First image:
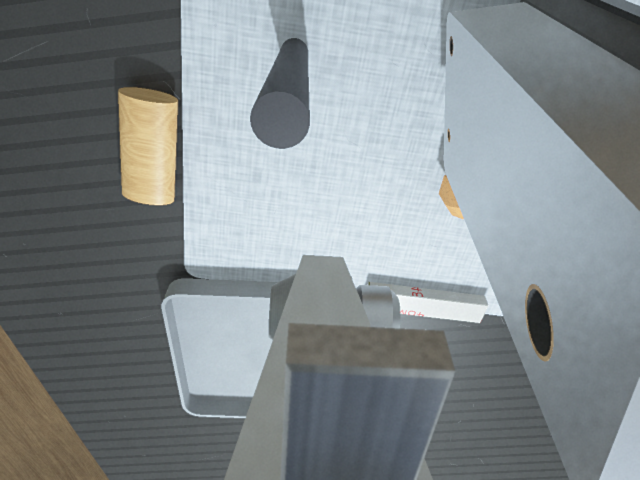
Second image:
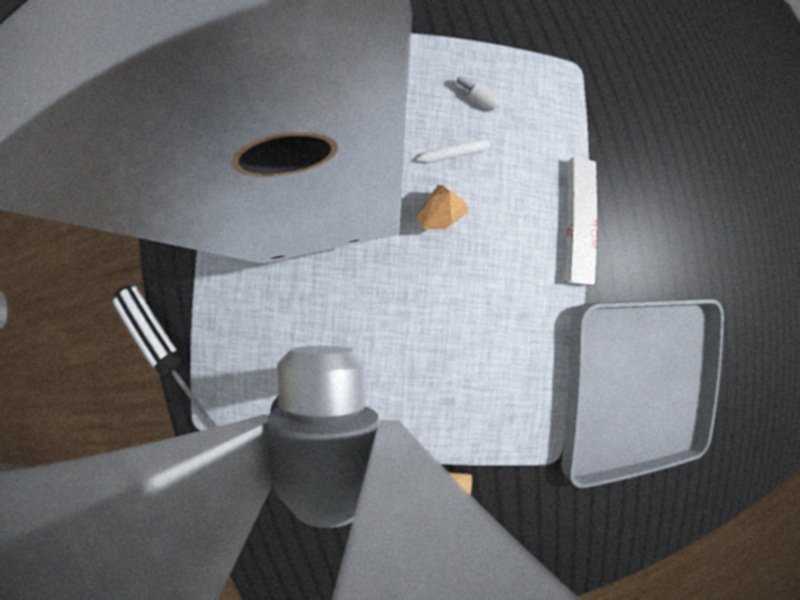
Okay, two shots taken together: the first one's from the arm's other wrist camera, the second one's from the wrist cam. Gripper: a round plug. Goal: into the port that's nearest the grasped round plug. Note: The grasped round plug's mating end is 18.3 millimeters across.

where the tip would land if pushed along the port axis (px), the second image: (290, 166)
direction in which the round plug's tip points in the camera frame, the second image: [0.01, -1.00, 0.00]
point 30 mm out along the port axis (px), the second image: (308, 306)
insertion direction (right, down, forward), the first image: [0.99, -0.09, -0.09]
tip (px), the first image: (396, 317)
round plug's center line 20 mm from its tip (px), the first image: (328, 314)
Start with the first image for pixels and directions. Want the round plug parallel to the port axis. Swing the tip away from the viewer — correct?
no
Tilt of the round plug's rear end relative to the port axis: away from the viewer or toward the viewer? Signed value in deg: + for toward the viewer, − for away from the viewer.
9
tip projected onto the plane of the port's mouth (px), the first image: (531, 306)
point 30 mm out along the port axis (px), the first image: (430, 330)
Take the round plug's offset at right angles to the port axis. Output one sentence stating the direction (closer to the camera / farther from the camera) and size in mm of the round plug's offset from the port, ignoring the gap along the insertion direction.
The round plug is 4 mm farther from the camera.
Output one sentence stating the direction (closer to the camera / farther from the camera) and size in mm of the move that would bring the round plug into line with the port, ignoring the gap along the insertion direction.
Move it 4 mm closer to the camera.
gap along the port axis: 39 mm
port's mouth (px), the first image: (538, 322)
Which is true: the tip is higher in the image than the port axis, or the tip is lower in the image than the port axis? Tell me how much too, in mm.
4 mm higher
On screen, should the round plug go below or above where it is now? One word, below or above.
below
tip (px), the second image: (321, 349)
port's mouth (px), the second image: (284, 156)
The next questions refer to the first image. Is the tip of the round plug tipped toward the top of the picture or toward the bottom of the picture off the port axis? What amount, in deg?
7 deg down
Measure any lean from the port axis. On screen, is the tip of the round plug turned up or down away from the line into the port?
down
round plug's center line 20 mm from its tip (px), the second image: (324, 441)
